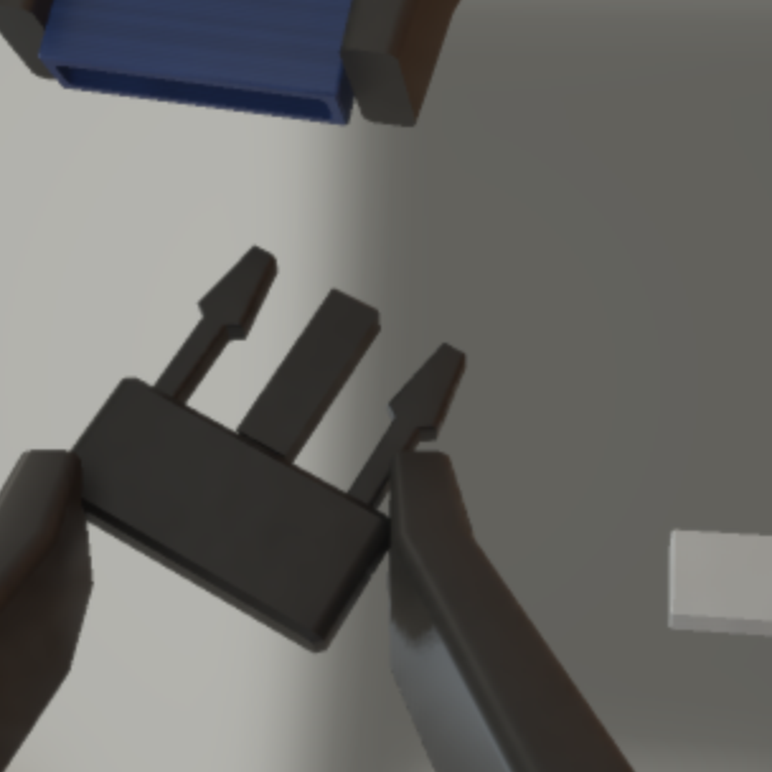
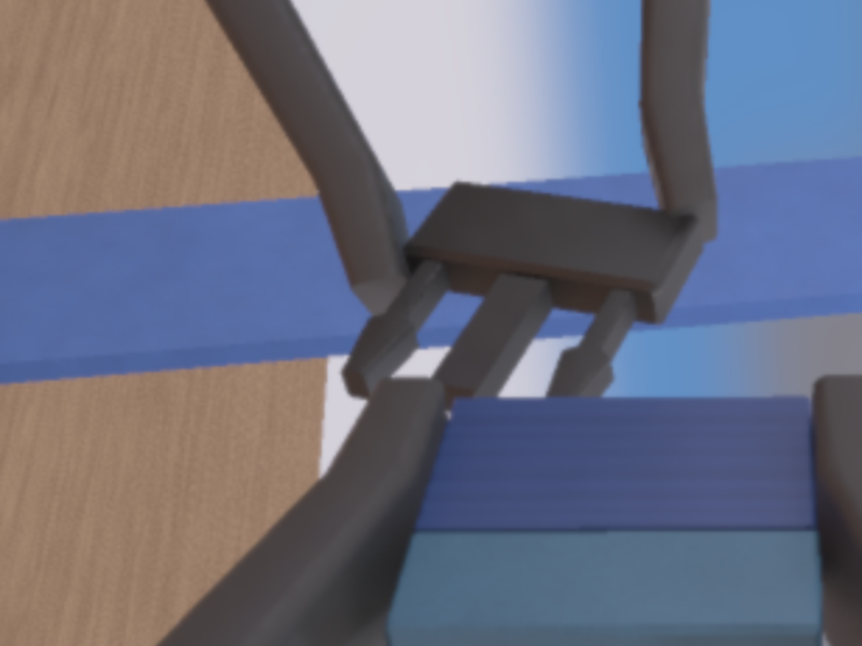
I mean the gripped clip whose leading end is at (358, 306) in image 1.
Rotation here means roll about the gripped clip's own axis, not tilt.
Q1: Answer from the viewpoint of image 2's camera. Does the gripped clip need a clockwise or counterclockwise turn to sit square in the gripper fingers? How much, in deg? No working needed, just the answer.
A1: 4° counterclockwise
